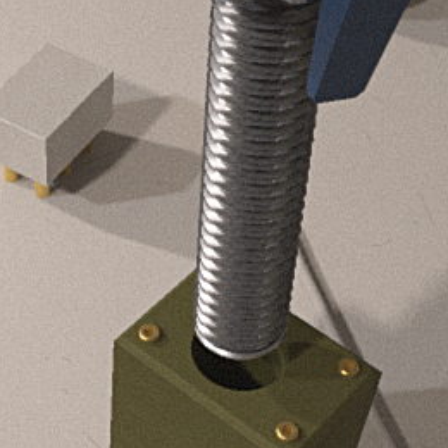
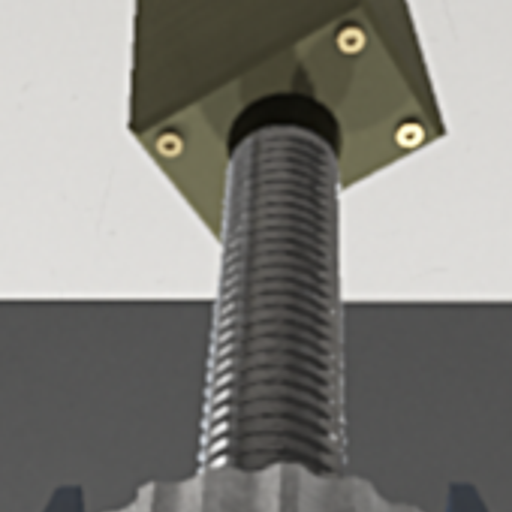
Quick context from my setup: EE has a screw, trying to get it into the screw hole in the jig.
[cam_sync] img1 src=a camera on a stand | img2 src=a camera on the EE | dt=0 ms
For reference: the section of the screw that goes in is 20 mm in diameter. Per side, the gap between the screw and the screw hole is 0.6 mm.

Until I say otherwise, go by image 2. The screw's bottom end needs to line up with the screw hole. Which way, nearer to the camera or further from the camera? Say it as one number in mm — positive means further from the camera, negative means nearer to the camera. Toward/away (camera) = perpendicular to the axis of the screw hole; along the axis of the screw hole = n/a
-1
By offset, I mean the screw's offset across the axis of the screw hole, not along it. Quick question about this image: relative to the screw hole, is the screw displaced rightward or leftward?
It's displaced leftward.
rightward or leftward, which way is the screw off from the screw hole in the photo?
leftward
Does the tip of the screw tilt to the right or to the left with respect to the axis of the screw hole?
Right
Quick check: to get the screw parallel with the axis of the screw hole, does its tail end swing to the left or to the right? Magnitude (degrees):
5° right
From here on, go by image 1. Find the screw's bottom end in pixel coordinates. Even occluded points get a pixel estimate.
x=239, y=326
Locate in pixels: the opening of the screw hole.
x=239, y=350
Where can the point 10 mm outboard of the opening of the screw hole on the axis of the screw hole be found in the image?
x=244, y=322
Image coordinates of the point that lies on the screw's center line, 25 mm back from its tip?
x=247, y=240
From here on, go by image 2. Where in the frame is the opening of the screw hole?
x=284, y=144
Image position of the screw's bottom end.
x=284, y=171
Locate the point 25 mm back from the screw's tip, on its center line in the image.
x=280, y=257
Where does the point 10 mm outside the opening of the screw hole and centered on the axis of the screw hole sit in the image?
x=288, y=174
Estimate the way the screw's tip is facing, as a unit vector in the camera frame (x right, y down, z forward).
[0.02, -0.69, 0.73]
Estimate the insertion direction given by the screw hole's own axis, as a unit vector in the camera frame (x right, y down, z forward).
[-0.06, -0.68, 0.73]
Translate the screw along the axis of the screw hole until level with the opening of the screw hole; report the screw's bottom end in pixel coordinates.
x=281, y=147
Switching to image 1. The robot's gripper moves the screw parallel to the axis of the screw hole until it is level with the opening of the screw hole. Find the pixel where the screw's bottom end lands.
x=235, y=349
